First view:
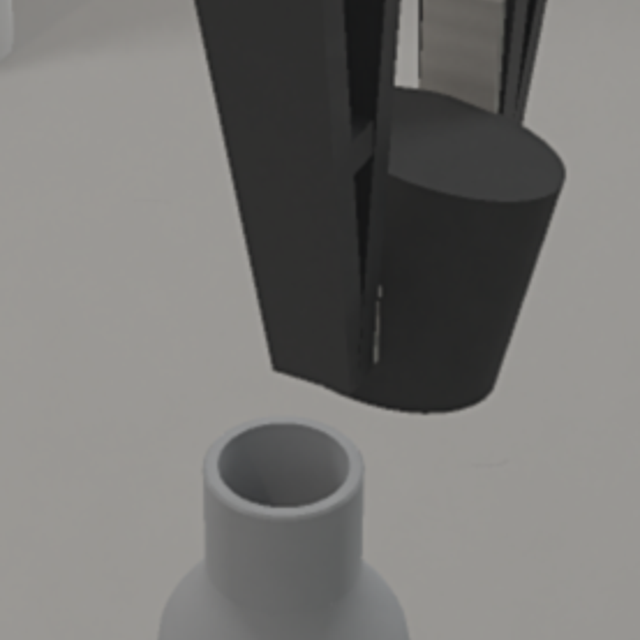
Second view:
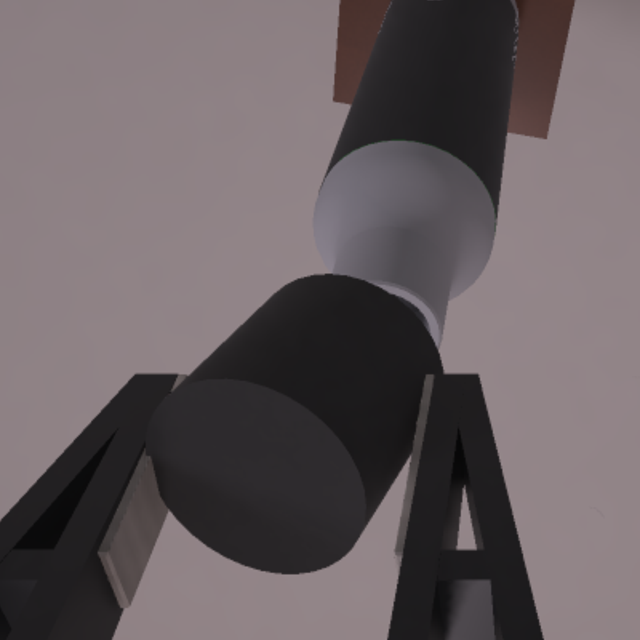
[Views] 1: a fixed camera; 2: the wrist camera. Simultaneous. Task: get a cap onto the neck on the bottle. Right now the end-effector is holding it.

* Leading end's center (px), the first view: [379, 349]
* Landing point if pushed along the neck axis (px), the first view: [374, 499]
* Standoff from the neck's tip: 17 mm
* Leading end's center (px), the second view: [349, 362]
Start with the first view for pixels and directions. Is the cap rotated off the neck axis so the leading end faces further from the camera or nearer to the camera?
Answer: Nearer
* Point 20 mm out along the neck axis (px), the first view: [283, 290]
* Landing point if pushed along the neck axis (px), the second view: [375, 268]
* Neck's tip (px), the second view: [379, 332]
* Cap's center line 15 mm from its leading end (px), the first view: [425, 199]
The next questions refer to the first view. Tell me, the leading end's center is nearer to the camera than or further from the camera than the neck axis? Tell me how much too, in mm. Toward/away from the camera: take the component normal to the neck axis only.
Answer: Nearer, 5 mm
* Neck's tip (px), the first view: [283, 464]
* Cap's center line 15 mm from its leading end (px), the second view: [283, 445]
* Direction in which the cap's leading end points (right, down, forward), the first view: [-0.21, 0.86, 0.46]
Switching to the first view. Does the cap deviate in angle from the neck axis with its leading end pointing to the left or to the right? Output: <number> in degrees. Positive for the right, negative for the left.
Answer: -14
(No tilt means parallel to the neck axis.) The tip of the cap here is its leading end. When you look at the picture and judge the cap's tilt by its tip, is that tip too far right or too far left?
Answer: The tip is too far left.
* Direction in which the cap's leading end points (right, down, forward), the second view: [0.22, -0.45, 0.87]
